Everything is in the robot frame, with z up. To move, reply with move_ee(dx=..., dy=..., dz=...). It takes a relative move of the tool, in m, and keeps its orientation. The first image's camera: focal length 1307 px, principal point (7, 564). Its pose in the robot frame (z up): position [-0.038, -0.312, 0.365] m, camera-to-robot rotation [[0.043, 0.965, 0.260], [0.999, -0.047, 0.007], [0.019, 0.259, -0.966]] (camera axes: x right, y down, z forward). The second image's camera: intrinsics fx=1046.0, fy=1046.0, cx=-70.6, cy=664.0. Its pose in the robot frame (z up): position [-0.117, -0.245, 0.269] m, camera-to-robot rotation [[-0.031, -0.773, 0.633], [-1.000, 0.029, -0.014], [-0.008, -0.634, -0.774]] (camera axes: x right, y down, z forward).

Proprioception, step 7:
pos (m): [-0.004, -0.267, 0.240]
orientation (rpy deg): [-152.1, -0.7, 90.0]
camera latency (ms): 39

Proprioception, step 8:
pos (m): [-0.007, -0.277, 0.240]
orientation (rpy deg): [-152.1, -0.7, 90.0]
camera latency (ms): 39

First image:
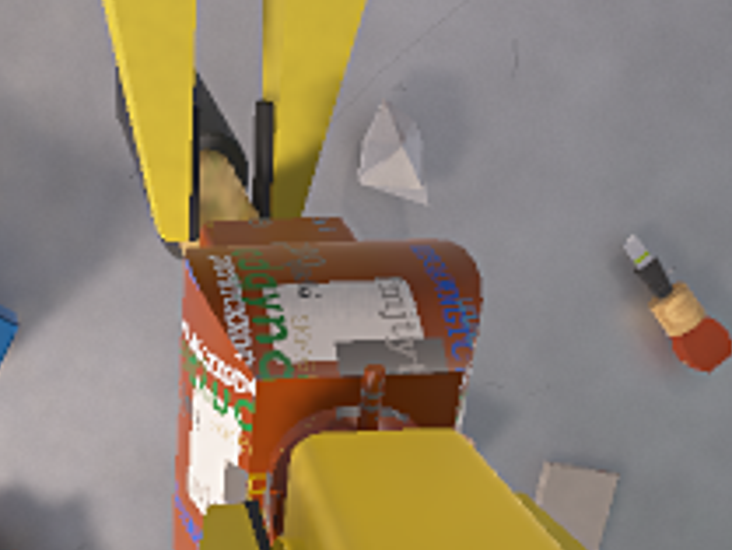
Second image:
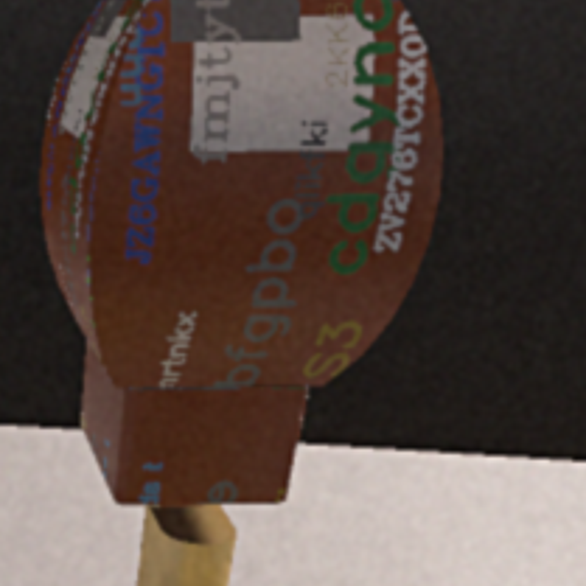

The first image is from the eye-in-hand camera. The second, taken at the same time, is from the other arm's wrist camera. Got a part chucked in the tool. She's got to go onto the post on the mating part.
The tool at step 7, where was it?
[-0.004, -0.267, 0.240]
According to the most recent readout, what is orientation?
[-152.1, -0.7, 90.0]
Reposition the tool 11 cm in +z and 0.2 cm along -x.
move_ee(dx=-0.002, dy=0.000, dz=0.110)
